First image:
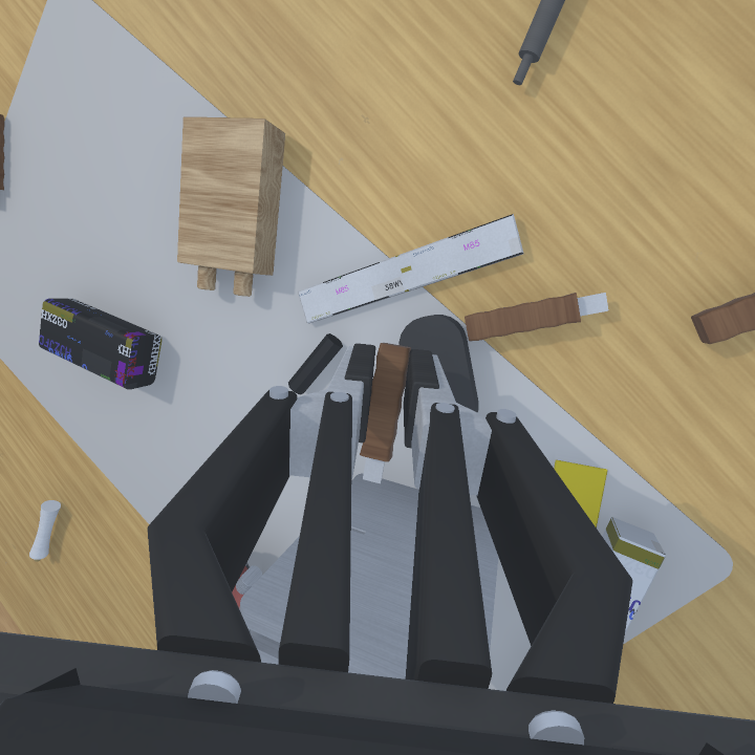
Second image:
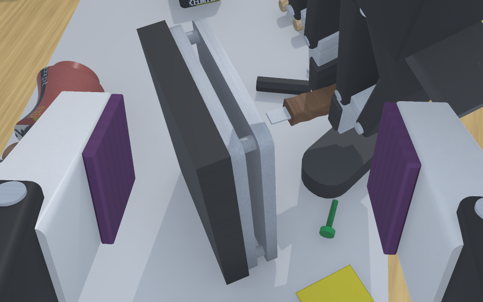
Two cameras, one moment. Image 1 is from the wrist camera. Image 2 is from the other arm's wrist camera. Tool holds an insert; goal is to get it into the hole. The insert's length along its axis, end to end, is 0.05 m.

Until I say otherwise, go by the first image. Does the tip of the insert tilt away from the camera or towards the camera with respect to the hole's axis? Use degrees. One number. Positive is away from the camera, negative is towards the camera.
-5
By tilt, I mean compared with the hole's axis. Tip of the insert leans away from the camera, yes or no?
No
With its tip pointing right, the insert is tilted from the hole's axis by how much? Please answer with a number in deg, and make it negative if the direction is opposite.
-1
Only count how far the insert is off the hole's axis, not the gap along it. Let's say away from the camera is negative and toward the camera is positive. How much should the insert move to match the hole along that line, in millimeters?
+4 mm
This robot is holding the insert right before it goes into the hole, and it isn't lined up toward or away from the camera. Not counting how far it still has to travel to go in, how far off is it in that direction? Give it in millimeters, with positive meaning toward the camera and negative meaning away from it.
-4 mm
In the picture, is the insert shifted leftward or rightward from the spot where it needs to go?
It's shifted rightward.
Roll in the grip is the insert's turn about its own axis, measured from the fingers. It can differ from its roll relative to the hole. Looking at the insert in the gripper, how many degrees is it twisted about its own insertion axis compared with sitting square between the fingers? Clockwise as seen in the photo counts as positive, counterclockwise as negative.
12°
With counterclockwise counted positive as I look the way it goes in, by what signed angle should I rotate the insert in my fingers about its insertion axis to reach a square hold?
12°
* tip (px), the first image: (371, 481)
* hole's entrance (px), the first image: (355, 529)
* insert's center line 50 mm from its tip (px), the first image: (395, 345)
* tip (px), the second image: (268, 118)
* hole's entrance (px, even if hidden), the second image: (229, 122)
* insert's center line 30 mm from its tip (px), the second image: (326, 100)
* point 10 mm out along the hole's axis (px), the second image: (250, 115)
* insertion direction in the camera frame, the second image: [-0.92, 0.35, -0.16]
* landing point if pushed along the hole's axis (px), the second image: (232, 131)
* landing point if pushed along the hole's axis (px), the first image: (364, 525)
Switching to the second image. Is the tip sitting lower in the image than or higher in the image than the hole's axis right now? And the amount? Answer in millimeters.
lower, 4 mm
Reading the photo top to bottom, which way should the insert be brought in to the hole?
Toward the top
